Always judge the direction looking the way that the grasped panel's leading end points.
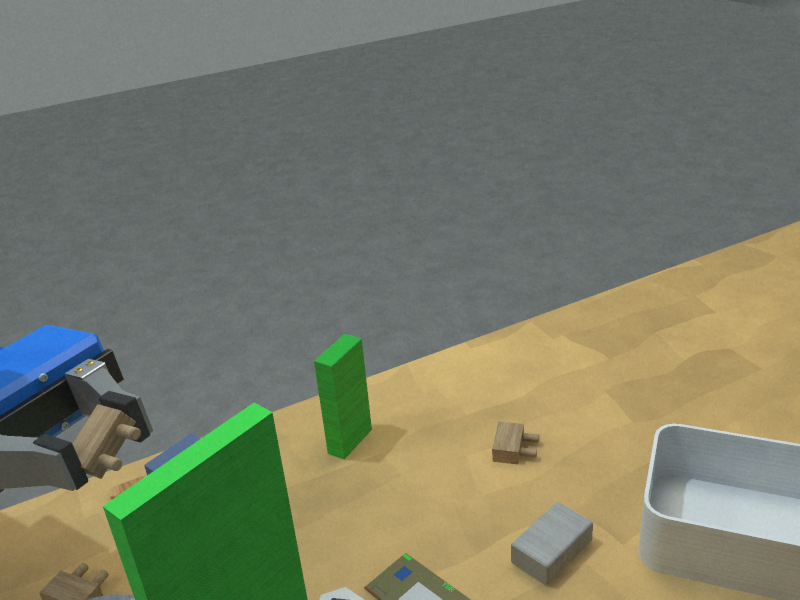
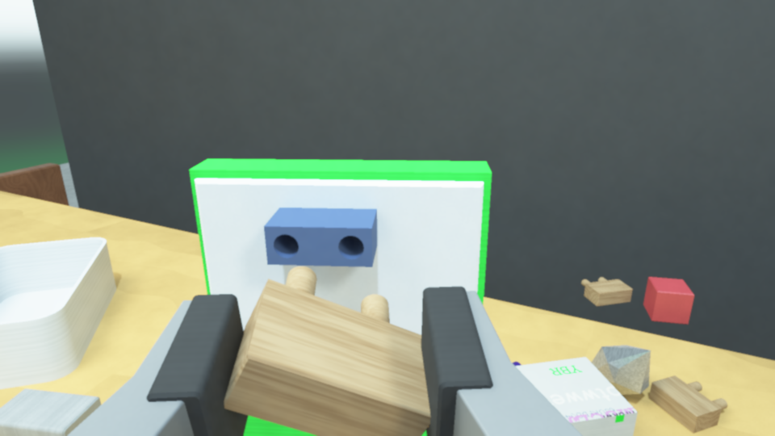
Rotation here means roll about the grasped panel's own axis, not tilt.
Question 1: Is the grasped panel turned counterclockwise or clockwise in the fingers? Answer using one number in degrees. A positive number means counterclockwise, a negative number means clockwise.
-28

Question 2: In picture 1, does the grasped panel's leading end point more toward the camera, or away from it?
Toward
